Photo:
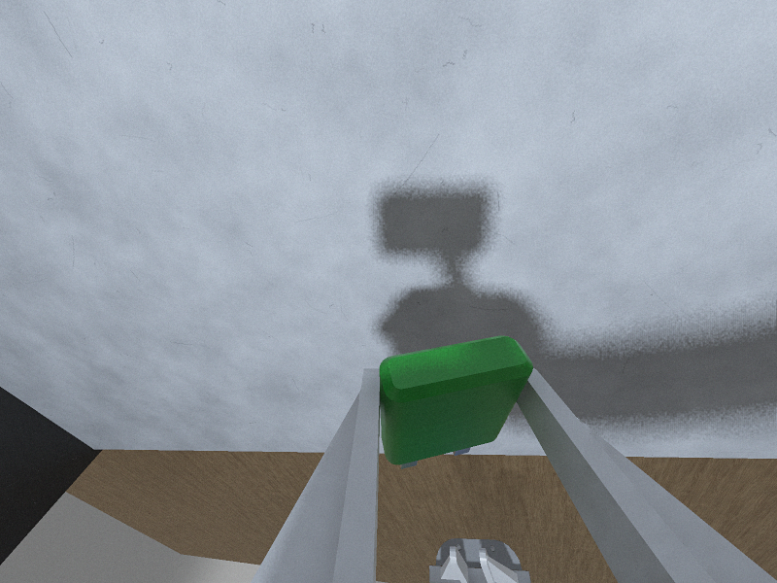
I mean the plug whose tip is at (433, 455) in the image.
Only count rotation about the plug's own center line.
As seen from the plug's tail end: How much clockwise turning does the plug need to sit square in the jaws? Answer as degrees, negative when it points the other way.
13

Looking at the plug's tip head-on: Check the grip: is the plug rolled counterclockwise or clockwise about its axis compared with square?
clockwise

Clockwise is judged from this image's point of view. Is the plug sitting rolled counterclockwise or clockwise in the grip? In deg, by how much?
counterclockwise, 13 degrees
